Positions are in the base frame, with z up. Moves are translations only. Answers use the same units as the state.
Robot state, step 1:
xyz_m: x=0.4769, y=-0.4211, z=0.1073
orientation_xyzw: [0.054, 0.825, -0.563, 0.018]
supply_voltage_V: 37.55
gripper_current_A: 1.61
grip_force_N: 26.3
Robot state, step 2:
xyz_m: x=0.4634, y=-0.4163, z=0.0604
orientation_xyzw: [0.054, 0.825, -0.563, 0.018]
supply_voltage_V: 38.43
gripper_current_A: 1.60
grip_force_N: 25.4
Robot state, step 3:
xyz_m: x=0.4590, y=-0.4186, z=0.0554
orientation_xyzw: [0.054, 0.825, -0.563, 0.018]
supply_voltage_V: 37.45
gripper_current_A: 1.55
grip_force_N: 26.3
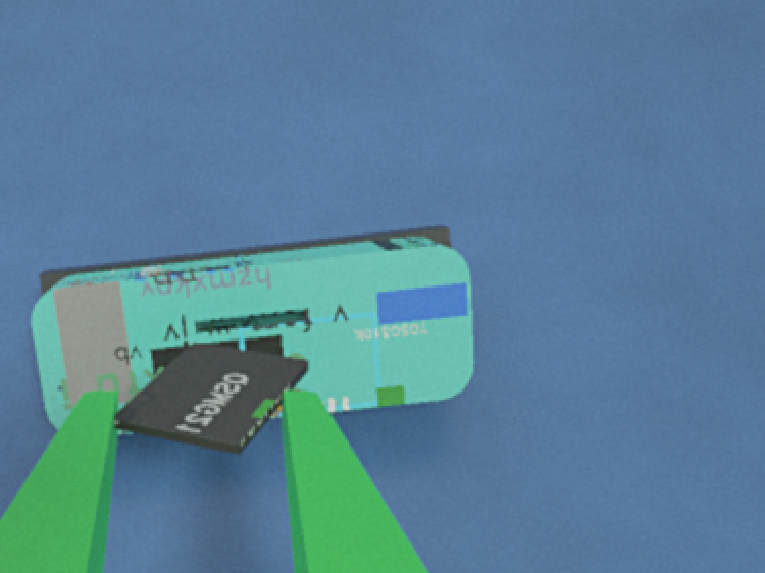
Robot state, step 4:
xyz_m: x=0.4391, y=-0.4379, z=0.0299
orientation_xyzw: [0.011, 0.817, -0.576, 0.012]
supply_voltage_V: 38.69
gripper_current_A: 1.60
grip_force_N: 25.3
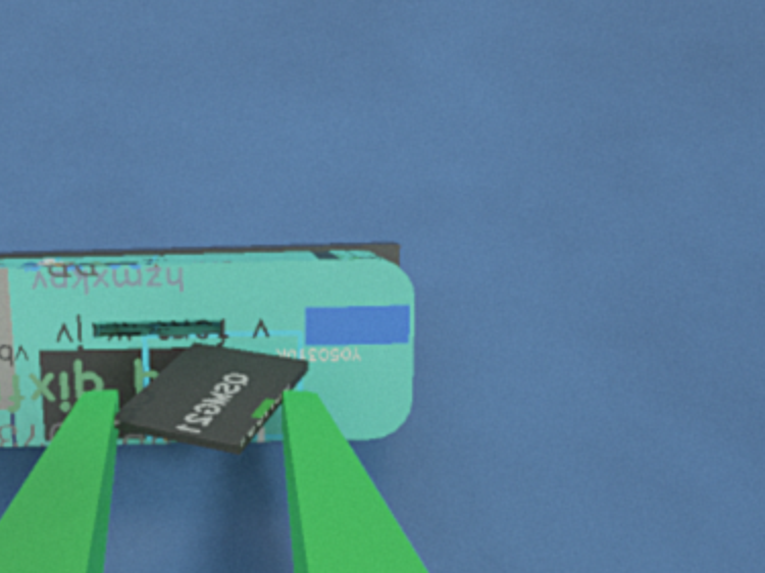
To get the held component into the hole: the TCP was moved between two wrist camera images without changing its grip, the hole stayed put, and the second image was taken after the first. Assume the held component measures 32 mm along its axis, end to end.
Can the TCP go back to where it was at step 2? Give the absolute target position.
x=0.4634, y=-0.4163, z=0.0604
